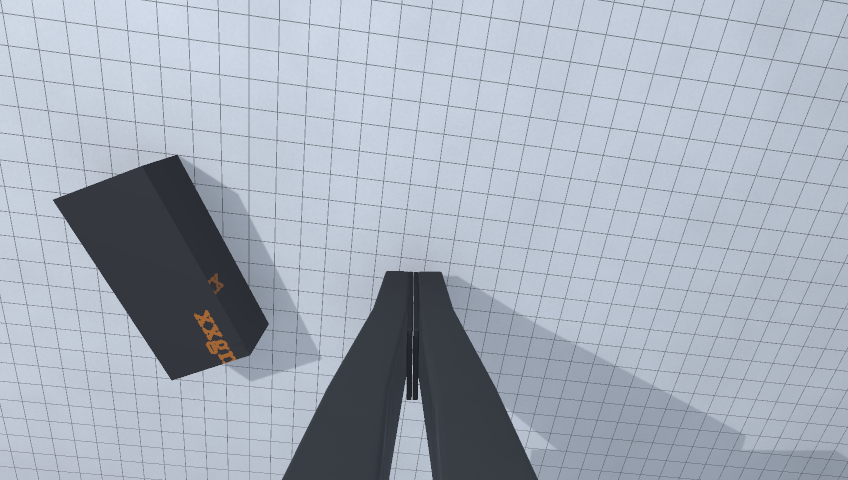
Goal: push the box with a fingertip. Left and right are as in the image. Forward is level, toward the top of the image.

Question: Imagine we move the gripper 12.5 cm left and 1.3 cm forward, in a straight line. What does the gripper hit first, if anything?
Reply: The box
